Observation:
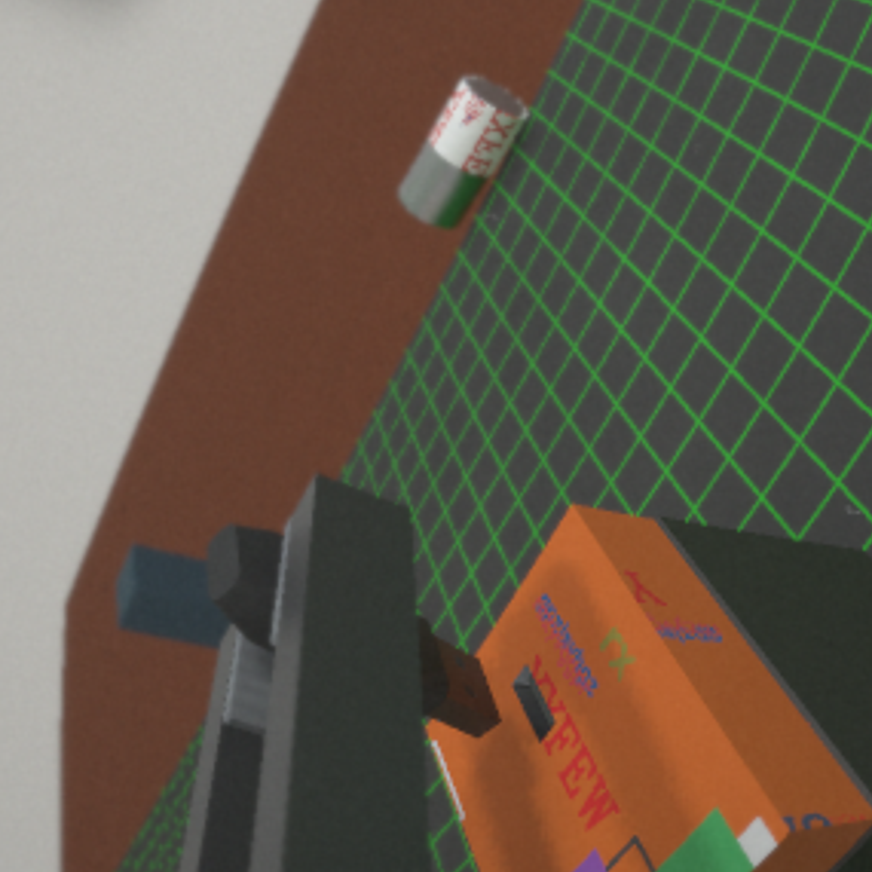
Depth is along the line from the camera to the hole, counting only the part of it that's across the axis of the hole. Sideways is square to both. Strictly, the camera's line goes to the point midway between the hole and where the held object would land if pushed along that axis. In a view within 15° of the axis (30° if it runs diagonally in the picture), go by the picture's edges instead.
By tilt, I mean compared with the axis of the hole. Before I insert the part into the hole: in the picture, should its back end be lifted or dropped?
Dropped
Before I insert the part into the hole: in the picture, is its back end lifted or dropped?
Lifted
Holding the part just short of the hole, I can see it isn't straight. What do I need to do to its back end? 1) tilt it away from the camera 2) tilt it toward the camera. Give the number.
1
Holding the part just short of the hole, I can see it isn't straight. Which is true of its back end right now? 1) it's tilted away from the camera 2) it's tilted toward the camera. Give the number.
2
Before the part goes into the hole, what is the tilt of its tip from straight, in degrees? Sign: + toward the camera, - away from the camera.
-14°
